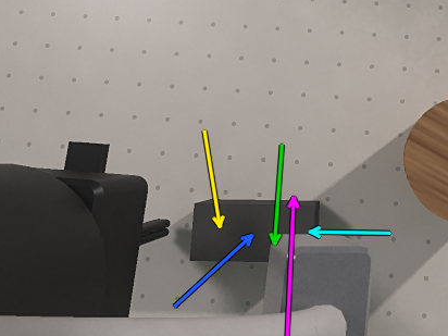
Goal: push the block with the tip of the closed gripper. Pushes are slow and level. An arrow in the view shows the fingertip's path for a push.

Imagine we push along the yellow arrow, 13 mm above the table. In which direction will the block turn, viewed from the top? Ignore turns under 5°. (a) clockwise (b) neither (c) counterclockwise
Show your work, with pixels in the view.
The push goes from (204, 131) to (219, 226).
In the view, it goes mostly down.
The center of mass is at (258, 229).
The push's line passes left of the center of mass.
Pushing down, left of the center of mass, turns it counterclockwise.
Answer: c
